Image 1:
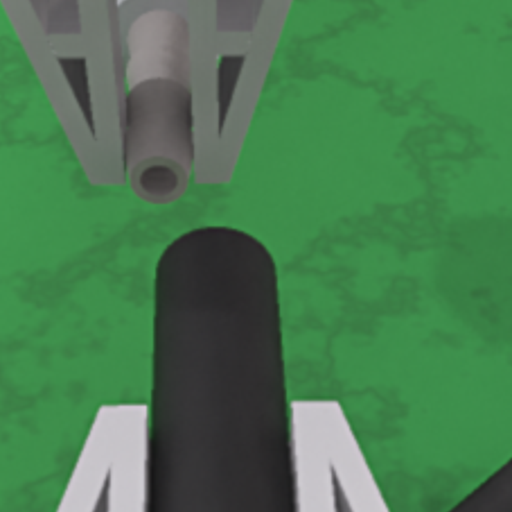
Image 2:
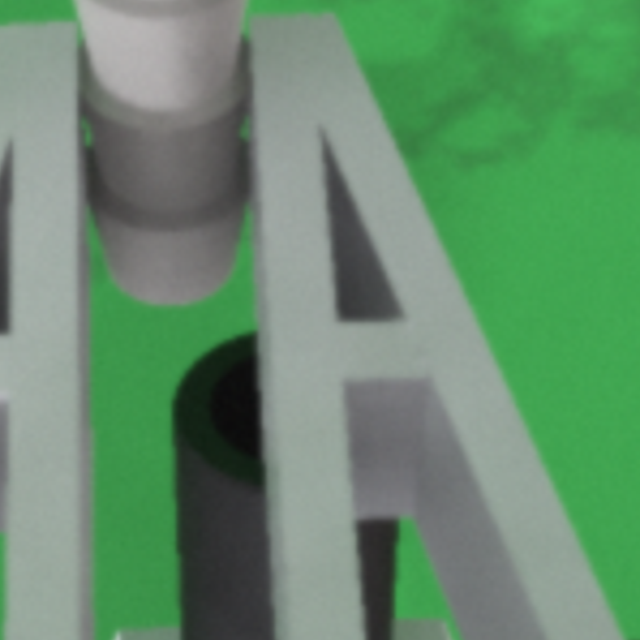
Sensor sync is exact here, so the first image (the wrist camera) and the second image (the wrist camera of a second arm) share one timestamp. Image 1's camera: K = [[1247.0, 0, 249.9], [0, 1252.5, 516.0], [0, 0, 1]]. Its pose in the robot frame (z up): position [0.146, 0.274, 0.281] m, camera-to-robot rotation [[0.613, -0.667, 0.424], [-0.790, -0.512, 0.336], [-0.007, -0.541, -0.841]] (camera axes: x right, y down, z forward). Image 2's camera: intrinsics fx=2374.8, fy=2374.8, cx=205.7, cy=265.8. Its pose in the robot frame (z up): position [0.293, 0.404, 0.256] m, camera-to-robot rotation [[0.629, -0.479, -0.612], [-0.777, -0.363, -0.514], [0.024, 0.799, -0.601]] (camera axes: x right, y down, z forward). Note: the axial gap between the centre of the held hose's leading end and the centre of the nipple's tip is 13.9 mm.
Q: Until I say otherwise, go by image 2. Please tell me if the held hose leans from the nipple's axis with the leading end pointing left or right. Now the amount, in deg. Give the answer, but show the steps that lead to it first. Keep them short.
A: Leading end at (288, 405)
10 mm back along its center line: (287, 528)
If it were straight, that would be at (286, 513)
The difference has a component of 1.0 px right
At about 17.7 px/mm, that's 1.0 / 17.7 = 0.1 mm
Its tail end leans asin(0.1 / 10) = 1° that way, so its leading end points left
Final answer: left, 1°
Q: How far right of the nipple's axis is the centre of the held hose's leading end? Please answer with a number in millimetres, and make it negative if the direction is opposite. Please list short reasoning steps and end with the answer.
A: Leading end at (288, 405), nipple at (171, 255)
Gap along the axis ≈ 13.9 mm
Pushed straight on, it lands at (292, 232)
Its miss has a component of 121.6 px right
Scale that way ≈ 20.45 px/mm
Offset = 121.6 / 20.45 = 5.9 mm
Final answer: 5.9
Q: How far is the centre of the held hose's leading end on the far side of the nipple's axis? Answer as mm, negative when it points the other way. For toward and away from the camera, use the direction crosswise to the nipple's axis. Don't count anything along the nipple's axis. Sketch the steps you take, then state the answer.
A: Image 2: leading end at (288, 405), nipple at (171, 255)
Image 1: leading end at (216, 276), nipple at (158, 180)
Let g be the gap along the axis, d the offset away from image 2's camera, and s the offset to the right in image 2
s ≈ 5.9 mm
In image 2 it looks 8.2 mm out along the axis: 0.66 g - 0.75 d + 0.03 s = 8.2
In image 1 it looks 9.3 mm out along the axis: 0.62 g + 0.78 d - 0.09 s = 9.3
Solving: g = 13.9 mm, d = 1.5 mm
Final answer: 1.5
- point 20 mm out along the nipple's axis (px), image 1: (156, 310)
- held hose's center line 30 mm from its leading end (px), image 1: (221, 486)
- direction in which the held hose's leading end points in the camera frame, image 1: [-0.03, -0.73, 0.68]
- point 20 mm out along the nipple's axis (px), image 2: (179, 495)
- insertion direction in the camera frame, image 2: [-0.01, -0.66, -0.75]
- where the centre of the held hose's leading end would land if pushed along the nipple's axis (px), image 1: (214, 189)
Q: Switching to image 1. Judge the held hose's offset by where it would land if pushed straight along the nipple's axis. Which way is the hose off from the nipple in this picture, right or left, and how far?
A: Right, 6.0 mm
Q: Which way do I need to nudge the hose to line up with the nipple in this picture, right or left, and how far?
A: Left, 6.0 mm
